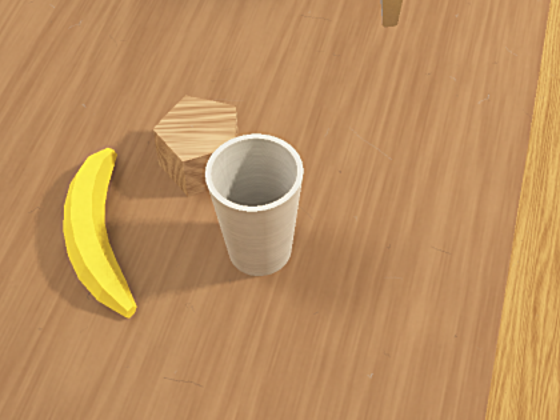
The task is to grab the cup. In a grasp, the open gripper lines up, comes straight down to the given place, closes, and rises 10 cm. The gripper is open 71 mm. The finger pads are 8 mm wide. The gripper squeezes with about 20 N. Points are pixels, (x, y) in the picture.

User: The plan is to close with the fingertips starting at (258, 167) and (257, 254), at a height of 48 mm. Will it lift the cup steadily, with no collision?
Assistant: Yes.
